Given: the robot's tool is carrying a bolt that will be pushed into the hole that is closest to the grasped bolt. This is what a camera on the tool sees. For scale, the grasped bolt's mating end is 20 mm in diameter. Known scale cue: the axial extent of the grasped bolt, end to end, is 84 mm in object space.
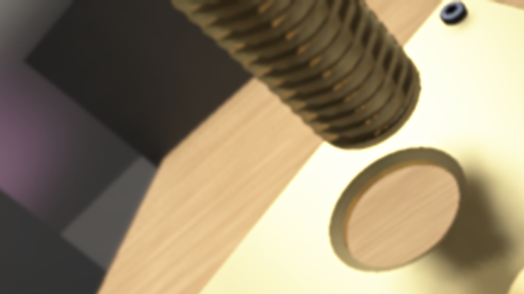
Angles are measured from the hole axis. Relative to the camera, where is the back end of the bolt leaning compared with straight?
Toward the camera

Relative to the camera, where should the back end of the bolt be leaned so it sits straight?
Away from the camera

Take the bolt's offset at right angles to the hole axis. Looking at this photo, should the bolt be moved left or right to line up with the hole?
It should be moved left.

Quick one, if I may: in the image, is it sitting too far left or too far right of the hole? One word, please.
right

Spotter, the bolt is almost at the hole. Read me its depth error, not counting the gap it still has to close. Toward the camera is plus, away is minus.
-11.2 mm
